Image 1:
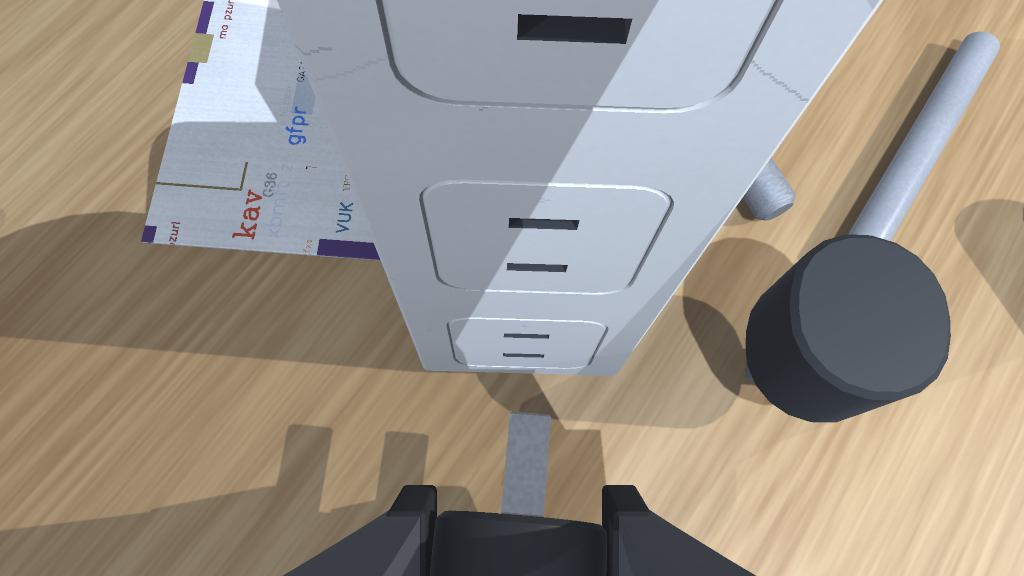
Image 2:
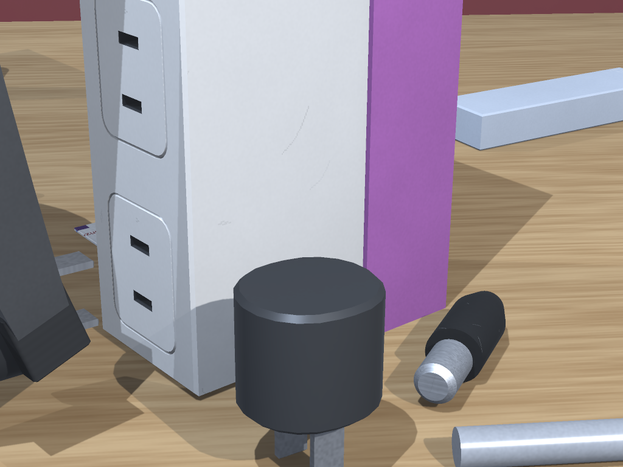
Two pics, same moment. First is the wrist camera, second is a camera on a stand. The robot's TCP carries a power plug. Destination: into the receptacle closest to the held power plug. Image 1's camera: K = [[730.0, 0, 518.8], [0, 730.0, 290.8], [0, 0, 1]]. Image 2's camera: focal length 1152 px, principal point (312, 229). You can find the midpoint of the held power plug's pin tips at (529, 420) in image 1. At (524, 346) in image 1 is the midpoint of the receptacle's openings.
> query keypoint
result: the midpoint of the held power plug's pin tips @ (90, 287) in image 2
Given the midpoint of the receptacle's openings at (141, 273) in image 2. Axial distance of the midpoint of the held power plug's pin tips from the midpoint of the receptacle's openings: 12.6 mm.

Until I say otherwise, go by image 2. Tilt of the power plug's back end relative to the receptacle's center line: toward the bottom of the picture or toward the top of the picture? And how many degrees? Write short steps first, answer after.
Tip at (90, 287)
10 mm back along its center line: (43, 300)
If it were straight, that would be at (45, 301)
The difference has a component of 1.7 px toward the top of the picture
At about 5.07 px/mm, that's 1.7 / 5.07 = 0.3 mm
Its back end leans asin(0.3 / 10) = 2° that way, so its tip points toward the bottom of the picture
=> 2 deg up
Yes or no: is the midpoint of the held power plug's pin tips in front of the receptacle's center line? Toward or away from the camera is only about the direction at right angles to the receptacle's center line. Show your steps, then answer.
Image 2: tip at (90, 287), receptacle at (141, 273)
Image 1: tip at (529, 420), receptacle at (524, 346)
Let g be the gap along the axis, d the offset away from image 2's camera, and s the offset downward in image 2
s ≈ -0.2 mm
In image 2 it looks 10.6 mm out along the axis: 0.89 g + 0.46 d = 10.6
In image 1 it looks 1.0 mm across the axis (right is positive): -0.9 d + 0.44 s = 1.0
Solving: g = 12.5 mm, d = -1.2 mm
=> yes
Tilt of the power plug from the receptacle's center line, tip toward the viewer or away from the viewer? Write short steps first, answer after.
If it were straight, the power plug would be seen about 65° from end-on
It's seen about 68° from end-on
Its back end leans 68 - 65 = 3° away from the viewer, so its tip points toward the viewer
=> toward
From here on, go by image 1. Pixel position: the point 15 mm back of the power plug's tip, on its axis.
(522, 517)
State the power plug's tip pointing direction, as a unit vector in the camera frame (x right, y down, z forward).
[0.08, -0.94, 0.34]
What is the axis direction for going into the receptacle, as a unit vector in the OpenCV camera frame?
[0.02, -0.94, 0.33]
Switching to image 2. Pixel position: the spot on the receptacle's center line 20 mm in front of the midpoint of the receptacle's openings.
(55, 299)
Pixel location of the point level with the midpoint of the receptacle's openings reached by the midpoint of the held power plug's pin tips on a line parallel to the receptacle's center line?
(143, 271)
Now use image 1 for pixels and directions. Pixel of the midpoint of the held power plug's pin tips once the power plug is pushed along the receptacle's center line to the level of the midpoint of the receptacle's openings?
(531, 345)
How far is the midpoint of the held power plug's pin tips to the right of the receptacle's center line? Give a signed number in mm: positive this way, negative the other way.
1.0
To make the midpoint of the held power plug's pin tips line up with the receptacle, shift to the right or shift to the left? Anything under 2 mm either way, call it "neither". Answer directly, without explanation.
neither
